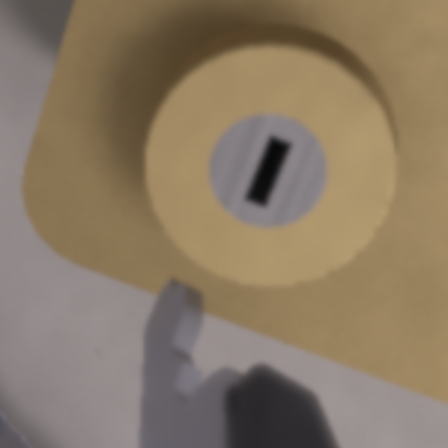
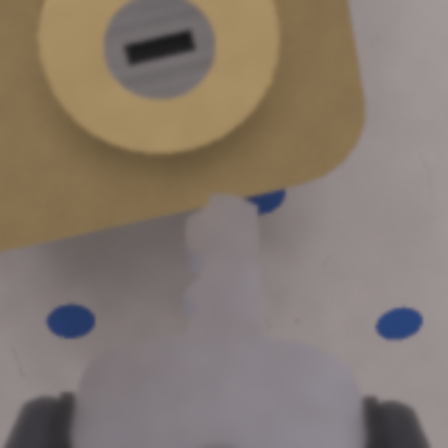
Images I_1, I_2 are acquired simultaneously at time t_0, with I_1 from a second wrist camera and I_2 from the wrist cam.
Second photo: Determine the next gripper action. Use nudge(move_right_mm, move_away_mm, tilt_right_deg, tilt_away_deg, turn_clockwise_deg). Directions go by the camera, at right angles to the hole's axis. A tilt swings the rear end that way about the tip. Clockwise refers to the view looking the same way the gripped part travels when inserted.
nudge(-5.6, -5.4, 3, 6, -13)
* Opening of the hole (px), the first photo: (267, 171)
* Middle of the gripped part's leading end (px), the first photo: (174, 290)
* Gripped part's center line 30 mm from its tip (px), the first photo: (172, 439)
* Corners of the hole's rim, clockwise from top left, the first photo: (269, 134), (293, 143), (266, 208), (243, 199)
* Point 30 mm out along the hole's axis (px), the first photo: (245, 280)
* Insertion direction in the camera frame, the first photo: [0.13, -0.57, 0.81]
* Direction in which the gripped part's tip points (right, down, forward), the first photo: [0.01, -0.57, 0.82]
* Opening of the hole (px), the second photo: (159, 47)
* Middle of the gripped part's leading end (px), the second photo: (221, 203)
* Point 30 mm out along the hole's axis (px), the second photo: (166, 172)
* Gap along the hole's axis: 28.2 mm
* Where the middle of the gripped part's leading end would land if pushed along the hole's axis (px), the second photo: (208, 84)
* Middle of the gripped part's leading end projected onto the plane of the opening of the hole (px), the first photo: (203, 188)
